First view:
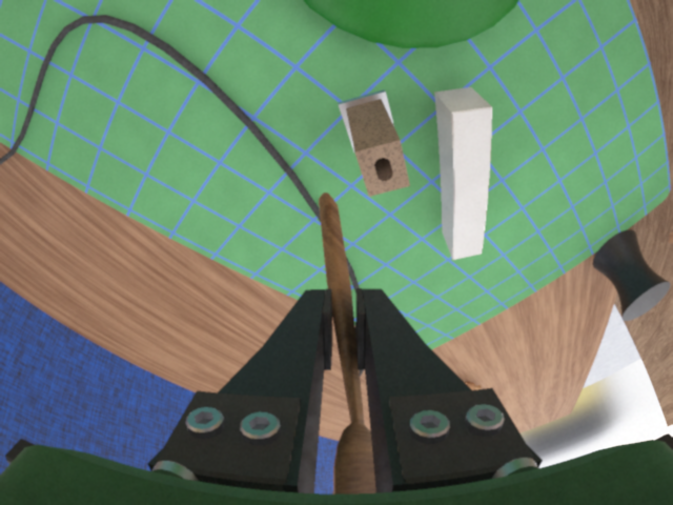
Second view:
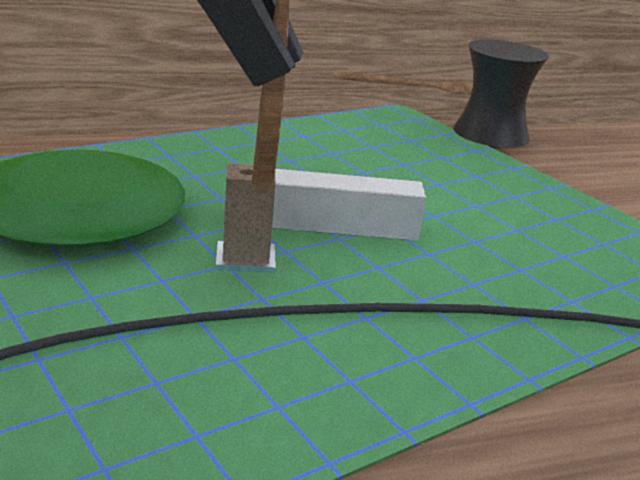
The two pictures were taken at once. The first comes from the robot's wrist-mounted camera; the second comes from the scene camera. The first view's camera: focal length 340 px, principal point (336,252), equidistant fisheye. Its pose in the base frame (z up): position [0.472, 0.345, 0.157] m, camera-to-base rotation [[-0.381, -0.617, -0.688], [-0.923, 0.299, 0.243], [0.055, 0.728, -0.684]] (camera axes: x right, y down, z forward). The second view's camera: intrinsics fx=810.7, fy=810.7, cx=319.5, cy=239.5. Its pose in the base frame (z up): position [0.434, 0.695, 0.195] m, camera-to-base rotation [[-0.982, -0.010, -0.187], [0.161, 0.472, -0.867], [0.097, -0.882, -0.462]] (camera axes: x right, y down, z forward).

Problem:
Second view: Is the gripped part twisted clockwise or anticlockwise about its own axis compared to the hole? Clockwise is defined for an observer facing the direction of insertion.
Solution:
anticlockwise

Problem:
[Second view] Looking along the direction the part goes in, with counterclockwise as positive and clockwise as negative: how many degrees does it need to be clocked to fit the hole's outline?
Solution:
-15.9°

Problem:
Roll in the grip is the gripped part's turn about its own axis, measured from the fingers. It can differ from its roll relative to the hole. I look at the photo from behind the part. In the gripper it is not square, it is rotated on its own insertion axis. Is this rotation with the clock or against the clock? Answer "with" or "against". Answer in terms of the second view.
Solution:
against

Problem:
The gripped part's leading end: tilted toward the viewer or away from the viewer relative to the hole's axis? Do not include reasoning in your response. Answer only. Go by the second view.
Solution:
toward

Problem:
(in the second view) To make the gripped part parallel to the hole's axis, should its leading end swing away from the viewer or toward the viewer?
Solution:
away

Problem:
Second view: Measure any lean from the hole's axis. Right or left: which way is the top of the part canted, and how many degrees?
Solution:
Right, 2.2 degrees

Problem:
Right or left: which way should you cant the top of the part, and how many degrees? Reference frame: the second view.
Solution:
Left, 2.2 degrees

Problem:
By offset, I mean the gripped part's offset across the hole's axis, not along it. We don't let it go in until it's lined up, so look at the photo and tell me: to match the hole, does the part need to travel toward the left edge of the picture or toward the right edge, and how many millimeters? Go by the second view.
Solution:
Toward the left edge, 5.3 mm

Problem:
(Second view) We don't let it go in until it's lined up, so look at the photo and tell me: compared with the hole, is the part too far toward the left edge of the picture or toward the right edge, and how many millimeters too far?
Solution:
Toward the right edge, 5.3 mm

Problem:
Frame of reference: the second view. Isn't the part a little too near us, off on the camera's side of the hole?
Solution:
Yes
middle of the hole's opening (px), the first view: (383,169)
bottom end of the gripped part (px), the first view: (327,197)
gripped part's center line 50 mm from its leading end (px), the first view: (341,301)
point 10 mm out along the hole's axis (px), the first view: (388,184)
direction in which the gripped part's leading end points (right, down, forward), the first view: [-0.10, -0.74, 0.66]
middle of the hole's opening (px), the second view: (251,172)
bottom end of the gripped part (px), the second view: (261,191)
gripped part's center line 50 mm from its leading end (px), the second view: (274,79)
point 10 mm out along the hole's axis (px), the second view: (252,152)
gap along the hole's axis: 1.7 mm
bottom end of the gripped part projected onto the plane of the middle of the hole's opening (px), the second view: (261,195)
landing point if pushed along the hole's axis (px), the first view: (327,195)
